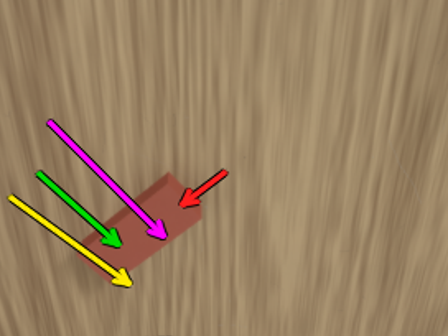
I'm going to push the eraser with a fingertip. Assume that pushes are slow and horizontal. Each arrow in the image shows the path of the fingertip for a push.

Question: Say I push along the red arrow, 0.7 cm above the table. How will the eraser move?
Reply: It slides along with almost no turn.
